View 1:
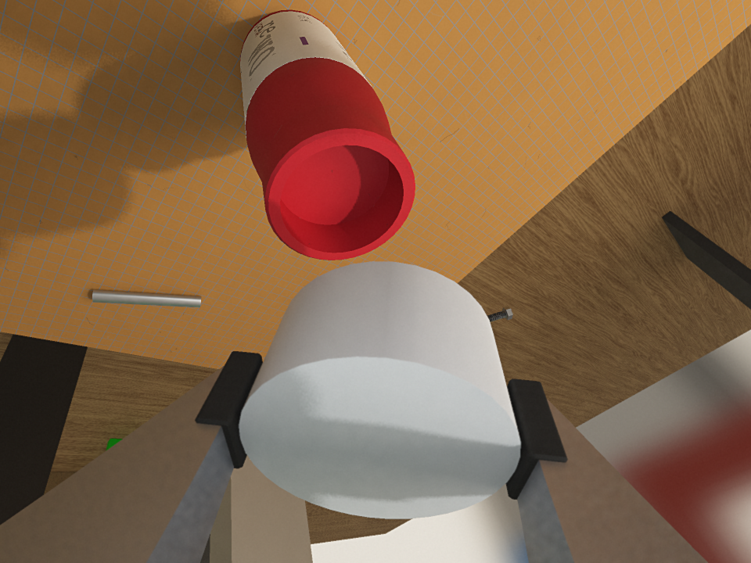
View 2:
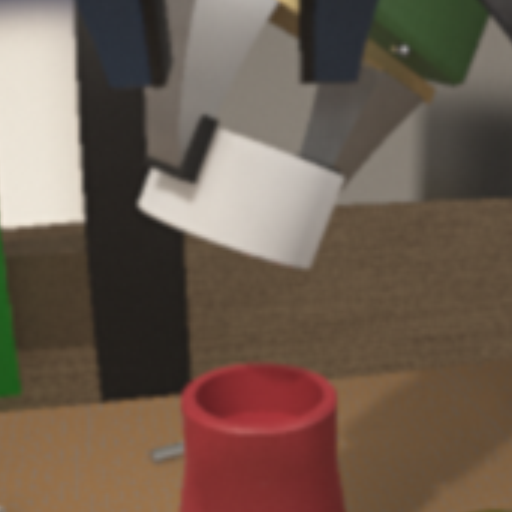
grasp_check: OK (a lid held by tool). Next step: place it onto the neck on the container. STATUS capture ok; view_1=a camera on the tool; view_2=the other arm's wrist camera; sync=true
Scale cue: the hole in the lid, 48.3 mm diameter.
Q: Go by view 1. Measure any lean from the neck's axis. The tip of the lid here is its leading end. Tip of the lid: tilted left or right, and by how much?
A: Right by 16.7°
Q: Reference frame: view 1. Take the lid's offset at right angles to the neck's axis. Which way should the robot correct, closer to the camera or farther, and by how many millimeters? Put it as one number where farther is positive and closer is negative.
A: -11 mm
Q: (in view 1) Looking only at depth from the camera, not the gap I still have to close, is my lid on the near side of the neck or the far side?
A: It's on the far side.
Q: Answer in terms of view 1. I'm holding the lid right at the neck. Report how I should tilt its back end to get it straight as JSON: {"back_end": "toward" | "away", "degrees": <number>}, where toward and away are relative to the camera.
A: {"back_end": "away", "degrees": 16.1}
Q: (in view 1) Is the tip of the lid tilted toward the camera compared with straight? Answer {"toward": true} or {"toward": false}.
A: {"toward": false}
